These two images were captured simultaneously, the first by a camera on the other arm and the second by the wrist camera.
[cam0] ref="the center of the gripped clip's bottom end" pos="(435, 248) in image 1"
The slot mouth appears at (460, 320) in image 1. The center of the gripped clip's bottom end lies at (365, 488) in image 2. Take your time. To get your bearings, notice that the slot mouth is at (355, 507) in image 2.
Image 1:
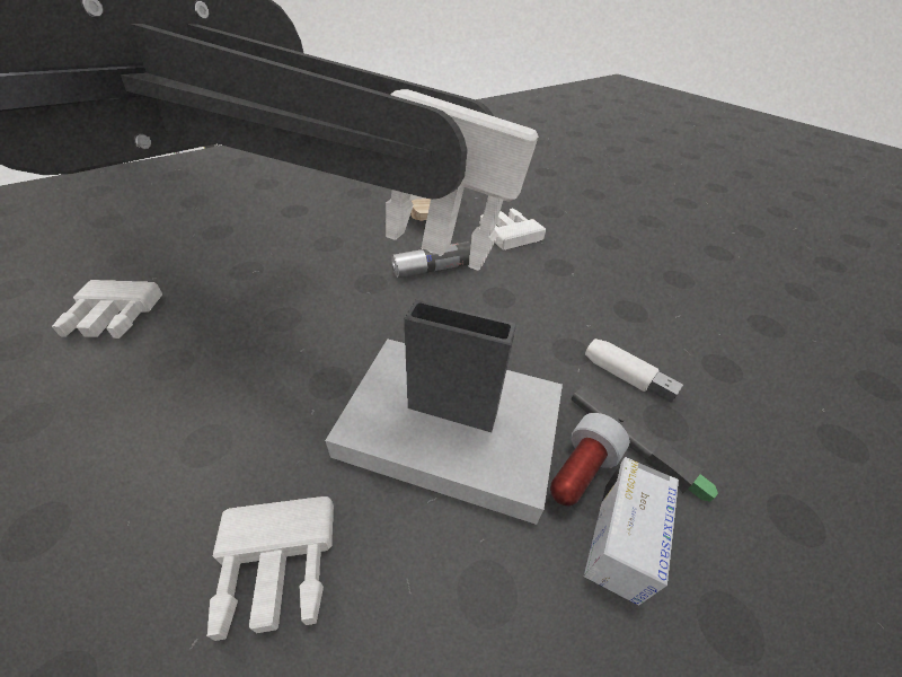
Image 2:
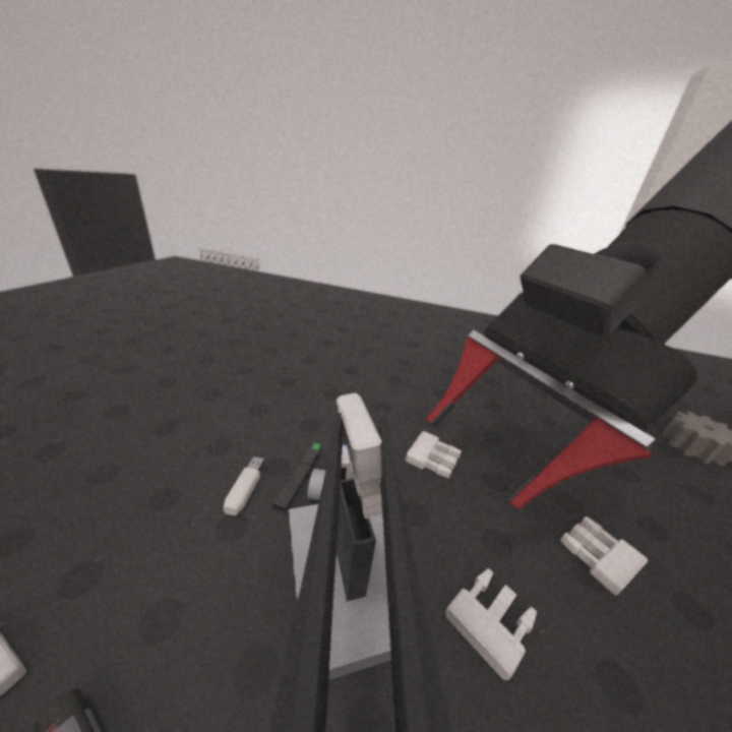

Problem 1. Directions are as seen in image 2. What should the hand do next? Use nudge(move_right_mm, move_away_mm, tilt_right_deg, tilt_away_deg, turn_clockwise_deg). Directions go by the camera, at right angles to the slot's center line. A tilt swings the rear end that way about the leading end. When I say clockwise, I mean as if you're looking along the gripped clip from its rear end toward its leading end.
nudge(-3.2, 8.7, 11, -4, -2)

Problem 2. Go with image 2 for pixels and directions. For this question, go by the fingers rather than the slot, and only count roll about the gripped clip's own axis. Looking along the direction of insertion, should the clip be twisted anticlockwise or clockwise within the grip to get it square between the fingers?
clockwise
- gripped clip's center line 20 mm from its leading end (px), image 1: (450, 179)
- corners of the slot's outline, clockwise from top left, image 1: (417, 302), (511, 324), (506, 340), (409, 316)
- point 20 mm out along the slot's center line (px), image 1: (464, 269)
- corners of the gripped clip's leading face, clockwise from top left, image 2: (350, 467), (364, 464), (382, 514), (365, 518)
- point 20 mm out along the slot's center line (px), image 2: (358, 479)
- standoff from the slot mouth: 24.7 mm
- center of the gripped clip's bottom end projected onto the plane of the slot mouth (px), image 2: (360, 525)
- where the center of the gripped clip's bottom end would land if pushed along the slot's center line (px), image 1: (433, 313)

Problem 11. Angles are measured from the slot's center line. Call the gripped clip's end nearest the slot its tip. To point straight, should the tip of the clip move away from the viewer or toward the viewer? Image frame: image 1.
away

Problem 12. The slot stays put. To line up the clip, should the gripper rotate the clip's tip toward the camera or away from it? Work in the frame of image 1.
Rotate the tip 6° away from the camera.
